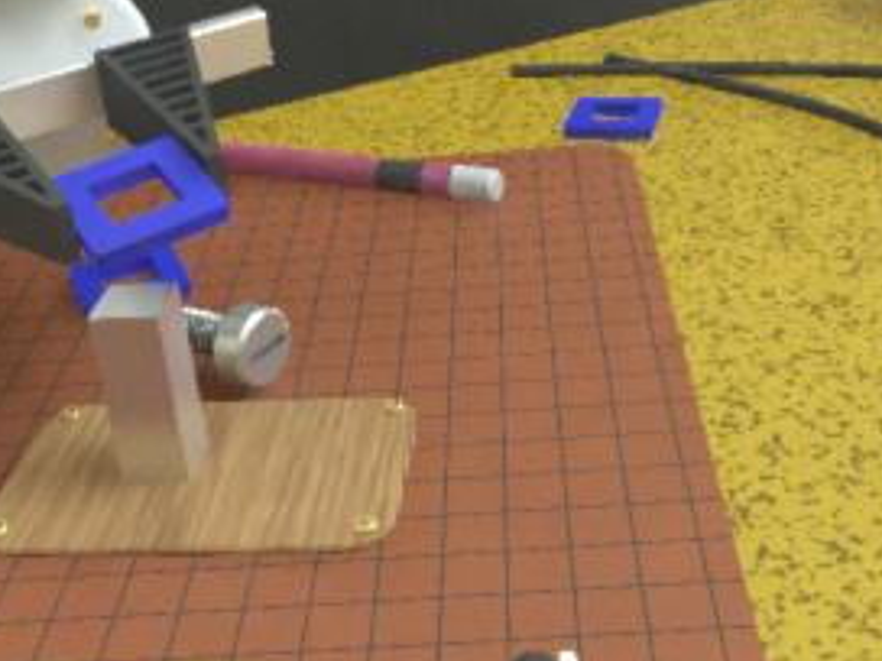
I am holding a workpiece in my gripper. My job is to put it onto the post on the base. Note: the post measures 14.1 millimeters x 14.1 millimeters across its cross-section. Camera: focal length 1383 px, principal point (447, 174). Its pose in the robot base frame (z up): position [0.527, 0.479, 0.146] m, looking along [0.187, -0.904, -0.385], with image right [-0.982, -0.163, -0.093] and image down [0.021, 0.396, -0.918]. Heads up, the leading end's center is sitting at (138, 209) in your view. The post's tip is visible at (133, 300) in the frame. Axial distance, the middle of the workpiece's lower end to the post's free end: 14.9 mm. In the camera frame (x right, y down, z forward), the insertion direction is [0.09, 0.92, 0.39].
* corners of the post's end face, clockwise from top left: (110, 285), (177, 282), (156, 316), (87, 318)
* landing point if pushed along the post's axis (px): (151, 274)

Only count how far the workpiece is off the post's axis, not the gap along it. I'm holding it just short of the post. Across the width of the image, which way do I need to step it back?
To the left.

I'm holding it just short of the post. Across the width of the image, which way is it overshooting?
To the right.

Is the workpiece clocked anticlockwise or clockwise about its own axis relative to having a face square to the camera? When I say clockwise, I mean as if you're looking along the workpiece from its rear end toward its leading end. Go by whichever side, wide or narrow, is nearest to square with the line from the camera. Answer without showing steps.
anticlockwise

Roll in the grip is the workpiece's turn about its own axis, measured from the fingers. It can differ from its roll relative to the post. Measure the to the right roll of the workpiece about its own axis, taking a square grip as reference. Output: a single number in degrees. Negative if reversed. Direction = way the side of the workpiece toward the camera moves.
0

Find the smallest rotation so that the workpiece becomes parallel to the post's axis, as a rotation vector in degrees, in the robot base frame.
[13, 7, 0]

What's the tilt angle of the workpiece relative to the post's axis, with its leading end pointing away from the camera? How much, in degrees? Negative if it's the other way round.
15

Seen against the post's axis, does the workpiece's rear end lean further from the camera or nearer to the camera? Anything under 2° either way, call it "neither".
nearer

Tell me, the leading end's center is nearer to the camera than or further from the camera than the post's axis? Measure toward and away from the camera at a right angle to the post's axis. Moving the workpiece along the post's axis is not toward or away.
further

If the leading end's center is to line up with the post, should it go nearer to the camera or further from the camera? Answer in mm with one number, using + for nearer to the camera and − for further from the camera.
10.0
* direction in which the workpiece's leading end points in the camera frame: [0.02, 0.80, 0.60]

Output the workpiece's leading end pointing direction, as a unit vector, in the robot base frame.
[0.11, -0.23, -0.97]
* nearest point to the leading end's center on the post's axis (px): (119, 232)
